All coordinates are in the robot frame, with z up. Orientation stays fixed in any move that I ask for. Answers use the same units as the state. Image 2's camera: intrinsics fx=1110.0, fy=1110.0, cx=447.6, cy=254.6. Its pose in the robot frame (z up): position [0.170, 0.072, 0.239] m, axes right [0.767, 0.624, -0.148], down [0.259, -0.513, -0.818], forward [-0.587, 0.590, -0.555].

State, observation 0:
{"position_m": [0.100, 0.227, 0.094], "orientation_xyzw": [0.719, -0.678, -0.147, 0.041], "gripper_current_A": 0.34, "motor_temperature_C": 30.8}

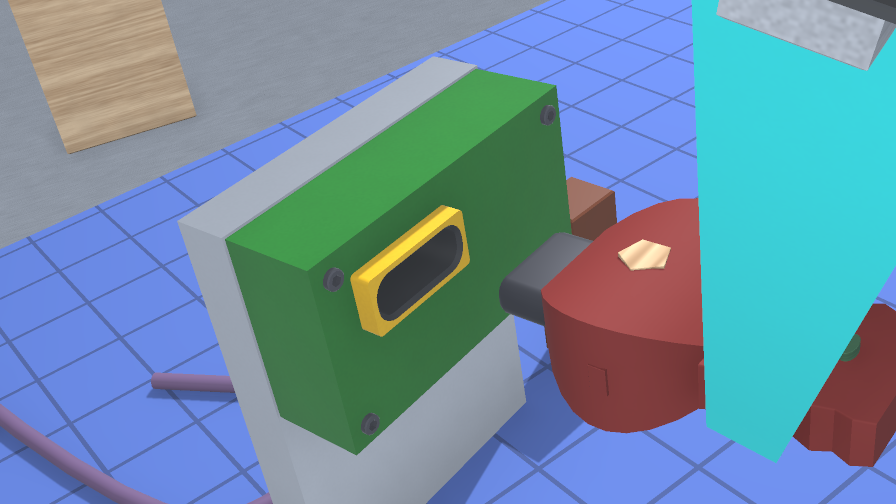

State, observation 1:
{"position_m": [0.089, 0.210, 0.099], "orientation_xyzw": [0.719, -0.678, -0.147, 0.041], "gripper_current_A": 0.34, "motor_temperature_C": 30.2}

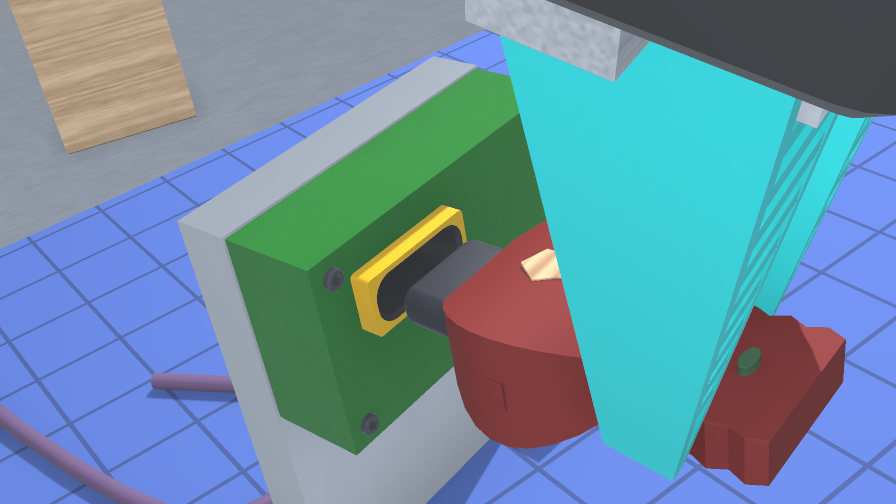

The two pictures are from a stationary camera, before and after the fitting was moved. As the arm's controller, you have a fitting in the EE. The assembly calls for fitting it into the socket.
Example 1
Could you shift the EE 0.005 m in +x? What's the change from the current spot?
[0.005, 0.000, 0.000]
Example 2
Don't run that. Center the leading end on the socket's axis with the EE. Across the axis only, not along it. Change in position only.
[0.000, 0.000, 0.000]
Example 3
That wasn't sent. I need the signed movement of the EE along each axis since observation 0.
[-0.011, -0.017, 0.005]
